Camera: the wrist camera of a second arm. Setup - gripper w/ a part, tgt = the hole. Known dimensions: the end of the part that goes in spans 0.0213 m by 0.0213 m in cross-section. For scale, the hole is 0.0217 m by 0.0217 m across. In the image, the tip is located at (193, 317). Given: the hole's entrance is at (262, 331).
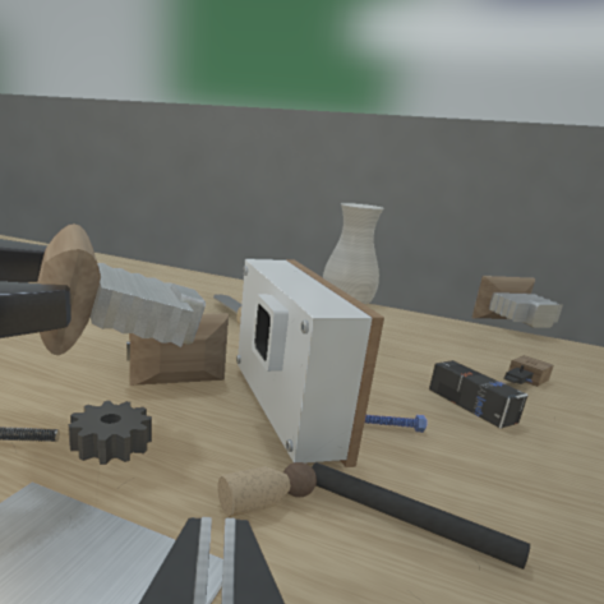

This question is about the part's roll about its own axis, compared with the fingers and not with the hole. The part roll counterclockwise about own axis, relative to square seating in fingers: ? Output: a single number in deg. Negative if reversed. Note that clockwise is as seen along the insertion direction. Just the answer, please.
+1
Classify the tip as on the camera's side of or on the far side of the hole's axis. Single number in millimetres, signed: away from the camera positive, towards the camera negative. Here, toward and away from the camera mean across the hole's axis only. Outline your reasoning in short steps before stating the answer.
Tip at (193, 317), hole at (262, 331)
Gap along the axis ≈ 31.2 mm
Pushed straight in, it lands at (259, 317)
Its miss has a component of 2.2 px away from the camera
Scale that way ≈ 0.6 px/mm
Offset = 2.2 / 0.6 = 3.7 mm
Answer: +3.7
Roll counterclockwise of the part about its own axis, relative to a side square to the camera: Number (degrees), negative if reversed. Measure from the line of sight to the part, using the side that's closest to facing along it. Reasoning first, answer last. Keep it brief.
Across its tip, its midline runs from (186, 337) to (200, 296)
Square to the camera, that would run from (188, 338) to (199, 295)
So it's rolled about 14° clockwise
Answer: -14
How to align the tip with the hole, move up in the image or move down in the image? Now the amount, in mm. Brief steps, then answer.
Tip at (193, 317), hole at (262, 331)
Gap along the axis ≈ 31.2 mm
Pushed straight in, it lands at (259, 317)
Its miss has a component of 14.6 px up in the image
Scale that way ≈ 2.15 px/mm
Offset = 14.6 / 2.15 = 6.8 mm
Answer: 6.8 mm down
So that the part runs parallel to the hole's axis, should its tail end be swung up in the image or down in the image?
Down
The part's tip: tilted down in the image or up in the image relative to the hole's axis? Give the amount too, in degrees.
14° down
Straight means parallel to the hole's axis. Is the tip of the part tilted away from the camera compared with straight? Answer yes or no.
yes
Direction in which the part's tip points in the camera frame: [0.87, 0.20, 0.44]
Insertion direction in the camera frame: [0.96, -0.02, 0.27]
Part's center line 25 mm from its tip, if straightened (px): (137, 316)
